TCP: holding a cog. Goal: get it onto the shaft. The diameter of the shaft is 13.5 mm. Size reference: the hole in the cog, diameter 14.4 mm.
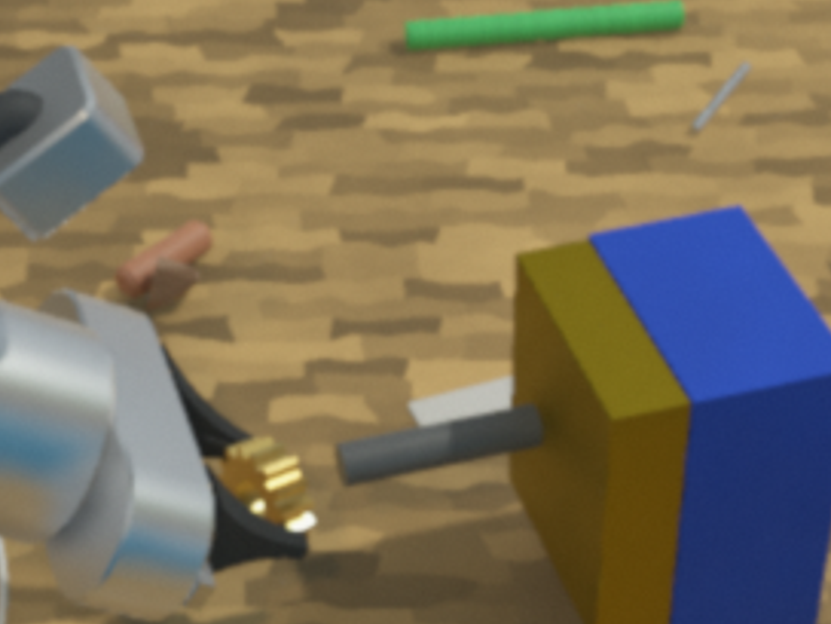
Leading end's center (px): (280, 490)
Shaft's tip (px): (340, 465)
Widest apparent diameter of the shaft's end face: 45 px
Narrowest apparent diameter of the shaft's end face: 8 px
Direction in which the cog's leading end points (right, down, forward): [0.81, -0.32, 0.49]
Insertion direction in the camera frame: [0.96, -0.20, 0.17]
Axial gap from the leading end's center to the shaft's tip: 17.8 mm
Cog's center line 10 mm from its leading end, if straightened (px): (248, 497)
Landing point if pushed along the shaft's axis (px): (337, 478)

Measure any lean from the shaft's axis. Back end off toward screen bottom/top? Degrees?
Toward screen bottom, 9°

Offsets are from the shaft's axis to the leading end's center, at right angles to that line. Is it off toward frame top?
No

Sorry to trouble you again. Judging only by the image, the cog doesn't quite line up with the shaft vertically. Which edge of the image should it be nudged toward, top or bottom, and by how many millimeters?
Top, 3.6 mm

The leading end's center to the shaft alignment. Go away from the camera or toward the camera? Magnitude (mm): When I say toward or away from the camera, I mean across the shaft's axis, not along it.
Hard to tell from this view: somewhere between 21.0 mm toward and 0.0 mm. A closer look or another angle would help.

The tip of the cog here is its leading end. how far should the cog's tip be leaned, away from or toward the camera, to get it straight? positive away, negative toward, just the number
-20°

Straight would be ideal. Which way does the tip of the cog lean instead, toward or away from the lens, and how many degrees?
Away from the lens, 20°
